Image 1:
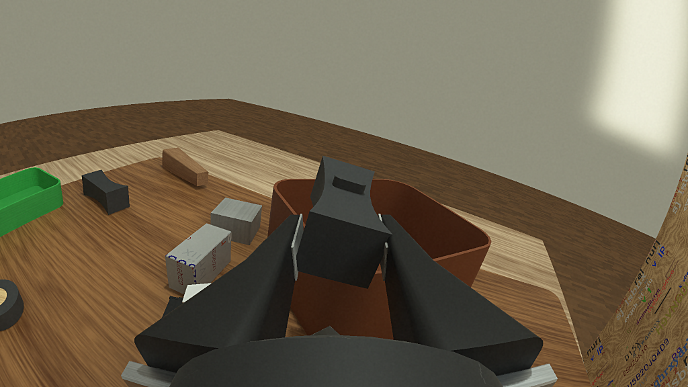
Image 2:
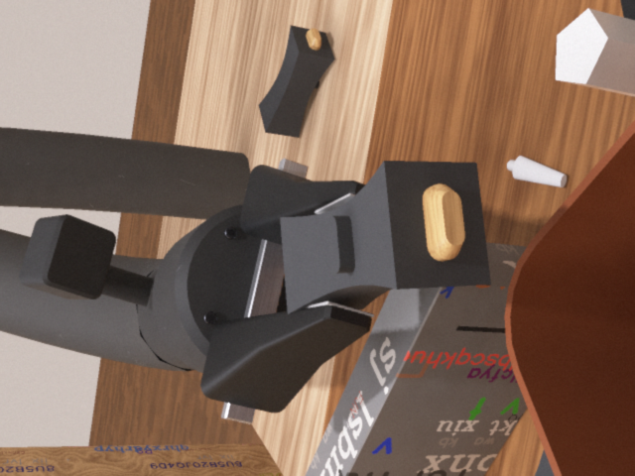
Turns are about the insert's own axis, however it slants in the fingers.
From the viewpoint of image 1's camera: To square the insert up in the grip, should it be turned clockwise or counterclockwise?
counterclockwise

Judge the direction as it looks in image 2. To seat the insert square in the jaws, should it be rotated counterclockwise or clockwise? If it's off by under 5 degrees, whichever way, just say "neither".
clockwise

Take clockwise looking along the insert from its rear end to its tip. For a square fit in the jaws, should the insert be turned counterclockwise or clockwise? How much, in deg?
18 degrees counterclockwise

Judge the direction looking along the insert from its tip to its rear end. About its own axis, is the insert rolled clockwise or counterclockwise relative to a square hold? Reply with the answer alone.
counterclockwise

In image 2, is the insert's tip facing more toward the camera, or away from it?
toward
